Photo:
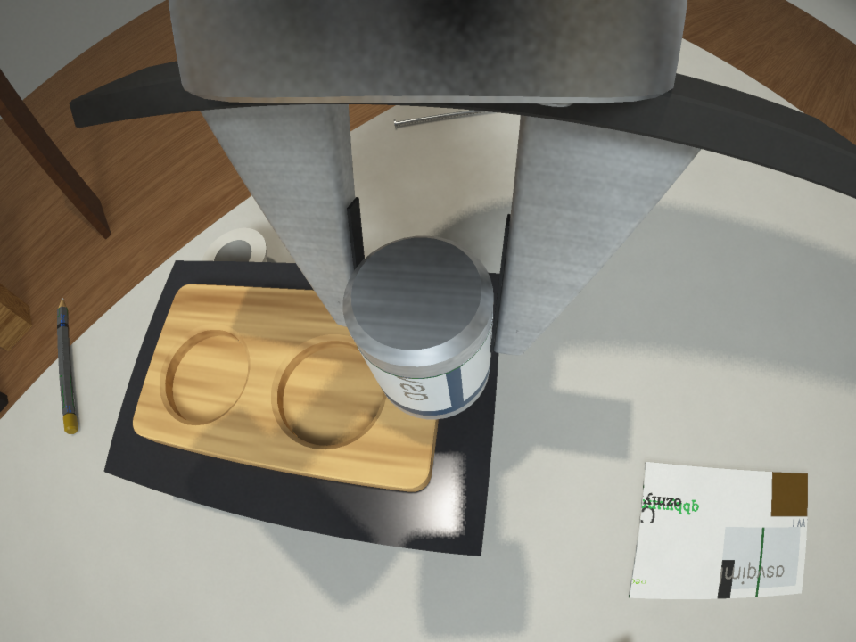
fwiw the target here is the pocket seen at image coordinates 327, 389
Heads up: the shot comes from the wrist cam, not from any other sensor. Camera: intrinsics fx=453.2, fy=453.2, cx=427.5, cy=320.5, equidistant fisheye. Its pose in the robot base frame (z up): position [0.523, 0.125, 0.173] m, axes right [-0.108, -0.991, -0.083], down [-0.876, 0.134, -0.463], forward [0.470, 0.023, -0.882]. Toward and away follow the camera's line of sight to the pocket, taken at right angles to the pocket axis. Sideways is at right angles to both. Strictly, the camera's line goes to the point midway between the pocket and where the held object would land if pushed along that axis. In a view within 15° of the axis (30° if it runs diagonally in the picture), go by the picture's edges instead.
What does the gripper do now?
Move the held container 27 mm left and 16 mm farther from the camera. Then guide it straight in.

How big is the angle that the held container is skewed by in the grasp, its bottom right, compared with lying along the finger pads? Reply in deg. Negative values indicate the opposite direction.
+1

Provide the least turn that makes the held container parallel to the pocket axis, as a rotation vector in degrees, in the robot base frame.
[1, 0, 0]

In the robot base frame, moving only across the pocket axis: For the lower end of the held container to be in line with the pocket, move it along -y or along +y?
+y

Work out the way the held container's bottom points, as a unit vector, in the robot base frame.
[-0.01, -0.02, -1.00]

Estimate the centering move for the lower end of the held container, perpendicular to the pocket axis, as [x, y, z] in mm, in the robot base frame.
[4.0, 30.8, 0.0]

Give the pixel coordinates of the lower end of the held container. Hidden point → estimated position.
x=434, y=368

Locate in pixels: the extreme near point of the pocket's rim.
x=350, y=437

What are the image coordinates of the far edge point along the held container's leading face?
x=412, y=333

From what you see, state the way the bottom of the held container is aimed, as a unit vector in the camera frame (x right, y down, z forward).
[0.10, 0.47, 0.88]

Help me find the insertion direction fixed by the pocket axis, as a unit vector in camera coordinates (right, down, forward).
[0.08, 0.46, 0.88]

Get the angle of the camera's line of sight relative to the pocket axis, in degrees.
26°

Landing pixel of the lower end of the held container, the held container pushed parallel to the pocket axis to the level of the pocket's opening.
x=438, y=389

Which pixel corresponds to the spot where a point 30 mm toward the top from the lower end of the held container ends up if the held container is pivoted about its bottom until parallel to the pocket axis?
x=422, y=306
